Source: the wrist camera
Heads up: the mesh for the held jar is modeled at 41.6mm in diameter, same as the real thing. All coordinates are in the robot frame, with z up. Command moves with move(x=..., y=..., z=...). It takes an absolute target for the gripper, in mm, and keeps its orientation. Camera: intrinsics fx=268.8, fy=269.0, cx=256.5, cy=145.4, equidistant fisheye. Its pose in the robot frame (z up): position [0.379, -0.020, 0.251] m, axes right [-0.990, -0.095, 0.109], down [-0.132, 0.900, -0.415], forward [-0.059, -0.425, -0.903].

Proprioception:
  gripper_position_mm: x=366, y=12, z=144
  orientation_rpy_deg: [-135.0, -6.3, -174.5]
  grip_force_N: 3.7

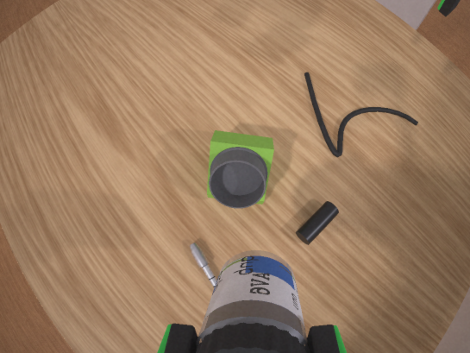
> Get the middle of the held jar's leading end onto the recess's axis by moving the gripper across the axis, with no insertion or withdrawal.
move(x=382, y=8, z=148)
